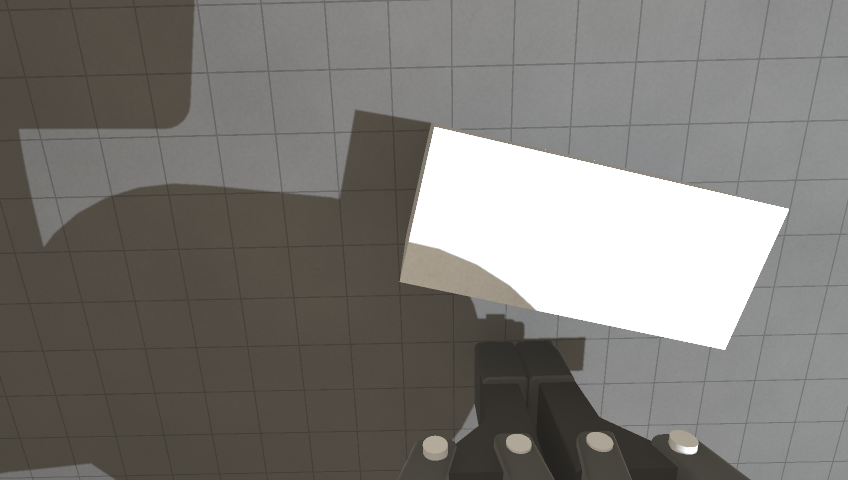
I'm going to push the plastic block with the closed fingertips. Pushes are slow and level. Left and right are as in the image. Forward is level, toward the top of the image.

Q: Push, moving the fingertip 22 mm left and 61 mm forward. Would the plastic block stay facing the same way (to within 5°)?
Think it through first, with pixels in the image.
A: The push goes from [513, 374] to [435, 145].
In the image, it goes mostly up.
The center of mass is at [563, 225]. Projected to the push's height, it's at [556, 219].
The push's line passes left of the center of mass.
Pushing up, left of the center of mass, turns it clockwise.
Answer: No

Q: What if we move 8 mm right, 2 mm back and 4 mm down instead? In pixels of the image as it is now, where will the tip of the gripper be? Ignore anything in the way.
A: [537, 373]

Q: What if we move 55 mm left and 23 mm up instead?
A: [287, 431]

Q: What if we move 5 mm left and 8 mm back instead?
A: [493, 398]
